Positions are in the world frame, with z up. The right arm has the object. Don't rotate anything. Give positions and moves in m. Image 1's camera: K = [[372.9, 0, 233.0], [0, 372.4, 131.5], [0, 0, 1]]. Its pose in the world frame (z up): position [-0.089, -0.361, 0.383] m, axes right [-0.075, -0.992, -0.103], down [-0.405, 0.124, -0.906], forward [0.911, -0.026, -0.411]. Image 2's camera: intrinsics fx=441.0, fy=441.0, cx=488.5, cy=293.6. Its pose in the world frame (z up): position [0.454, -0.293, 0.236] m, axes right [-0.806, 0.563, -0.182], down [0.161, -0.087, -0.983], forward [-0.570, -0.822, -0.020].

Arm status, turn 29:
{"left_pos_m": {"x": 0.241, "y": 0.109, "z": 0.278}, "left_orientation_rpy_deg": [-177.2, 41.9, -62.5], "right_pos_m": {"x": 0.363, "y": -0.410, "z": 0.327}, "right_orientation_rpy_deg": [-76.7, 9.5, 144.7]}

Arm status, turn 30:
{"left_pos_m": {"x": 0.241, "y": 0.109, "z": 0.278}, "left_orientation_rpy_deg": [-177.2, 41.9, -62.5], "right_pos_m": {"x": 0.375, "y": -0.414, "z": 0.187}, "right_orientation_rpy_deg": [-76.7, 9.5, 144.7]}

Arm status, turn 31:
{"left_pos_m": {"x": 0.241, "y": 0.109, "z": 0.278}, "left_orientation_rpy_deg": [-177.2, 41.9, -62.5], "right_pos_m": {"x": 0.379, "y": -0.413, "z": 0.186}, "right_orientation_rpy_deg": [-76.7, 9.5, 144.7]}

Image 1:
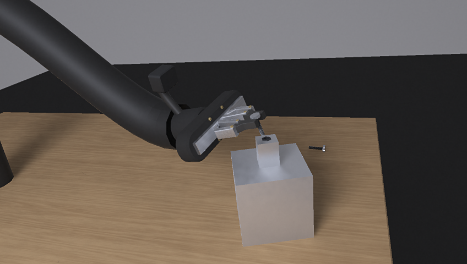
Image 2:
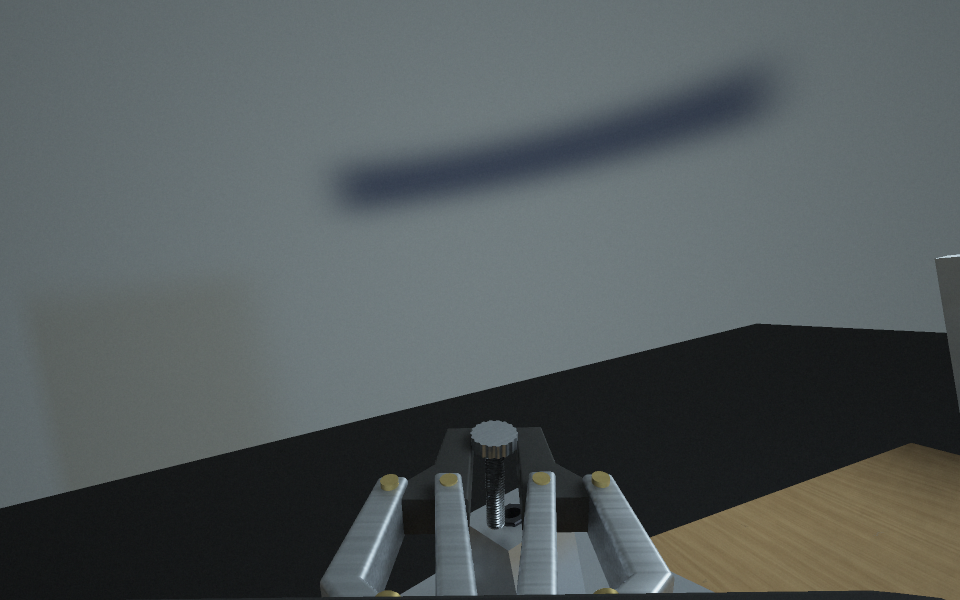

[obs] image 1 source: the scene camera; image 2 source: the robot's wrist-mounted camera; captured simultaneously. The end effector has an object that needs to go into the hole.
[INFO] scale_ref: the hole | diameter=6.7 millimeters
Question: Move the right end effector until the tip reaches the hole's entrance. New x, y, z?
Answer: {"x": 0.370, "y": -0.417, "z": 0.184}
